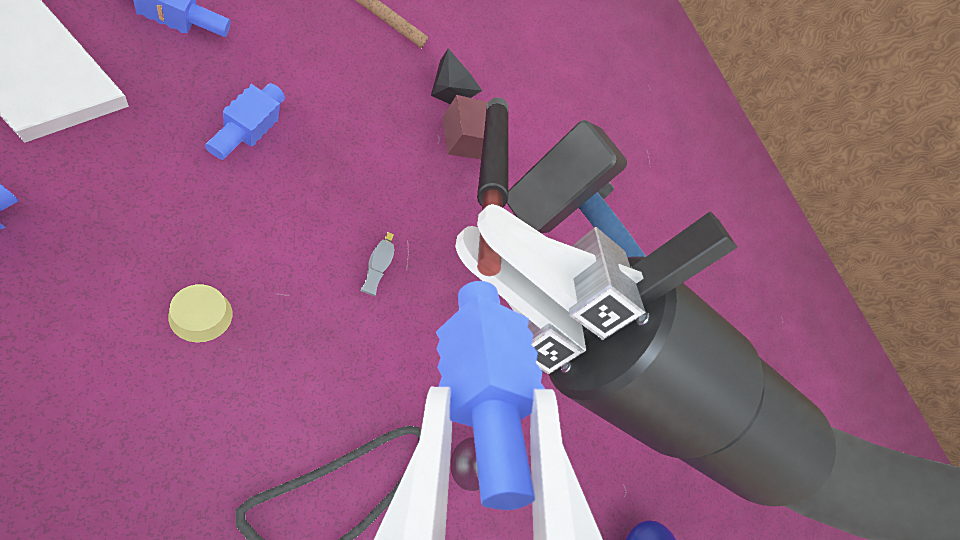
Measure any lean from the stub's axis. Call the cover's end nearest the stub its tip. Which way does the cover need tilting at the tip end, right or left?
Right
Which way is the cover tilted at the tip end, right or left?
Left
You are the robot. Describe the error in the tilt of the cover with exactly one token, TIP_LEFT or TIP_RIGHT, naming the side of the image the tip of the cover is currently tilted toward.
TIP_LEFT
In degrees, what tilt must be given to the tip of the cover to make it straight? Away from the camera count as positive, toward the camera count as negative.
+4.6°
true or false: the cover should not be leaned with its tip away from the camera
false
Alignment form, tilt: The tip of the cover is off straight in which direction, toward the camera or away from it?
The tip is off straight by 4.6° toward the camera.
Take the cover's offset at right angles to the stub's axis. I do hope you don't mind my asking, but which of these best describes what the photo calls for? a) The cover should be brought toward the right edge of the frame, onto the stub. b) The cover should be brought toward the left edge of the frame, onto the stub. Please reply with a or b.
a
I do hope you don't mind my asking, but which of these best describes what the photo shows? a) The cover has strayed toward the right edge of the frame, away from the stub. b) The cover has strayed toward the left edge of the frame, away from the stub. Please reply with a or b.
b
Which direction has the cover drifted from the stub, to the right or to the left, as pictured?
It has drifted to the left.
